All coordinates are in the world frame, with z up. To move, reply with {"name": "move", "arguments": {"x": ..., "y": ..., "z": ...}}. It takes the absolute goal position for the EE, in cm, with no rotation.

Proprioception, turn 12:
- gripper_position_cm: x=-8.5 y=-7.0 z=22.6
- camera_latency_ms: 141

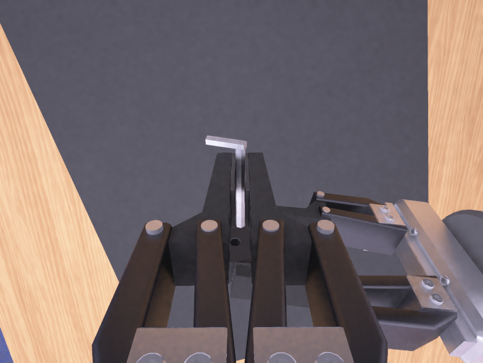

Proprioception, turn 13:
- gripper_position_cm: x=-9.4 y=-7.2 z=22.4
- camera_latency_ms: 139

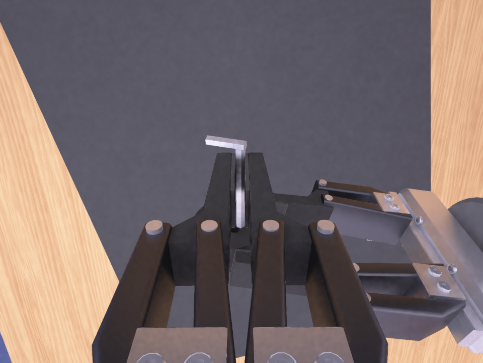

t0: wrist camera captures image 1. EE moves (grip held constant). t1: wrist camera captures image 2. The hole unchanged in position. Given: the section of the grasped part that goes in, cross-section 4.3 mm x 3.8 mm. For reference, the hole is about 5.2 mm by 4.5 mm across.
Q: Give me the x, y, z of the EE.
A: x=-9.4 y=-7.2 z=22.4

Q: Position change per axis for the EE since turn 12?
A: x=-0.9 y=-0.2 z=-0.2
